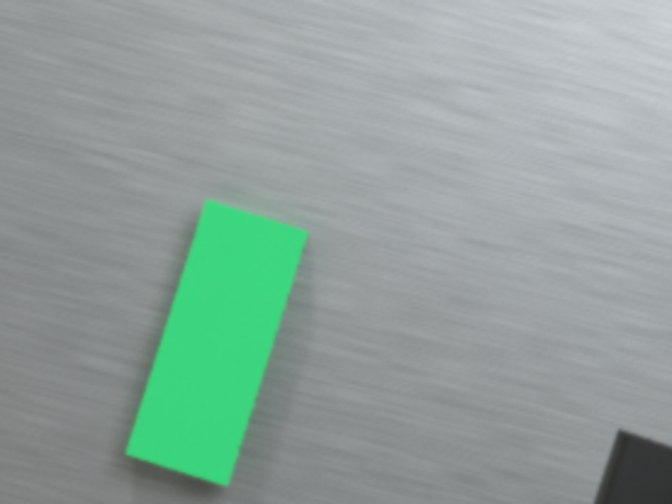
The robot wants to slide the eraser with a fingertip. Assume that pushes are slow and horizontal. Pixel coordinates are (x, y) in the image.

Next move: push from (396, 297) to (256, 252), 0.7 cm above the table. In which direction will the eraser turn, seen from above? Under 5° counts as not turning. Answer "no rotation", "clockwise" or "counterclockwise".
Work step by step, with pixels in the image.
In the image, it goes mostly left.
The center of mass is at (218, 341).
The push's line passes above the center of mass.
Pushing left, above the center of mass, turns it counterclockwise.
Answer: counterclockwise
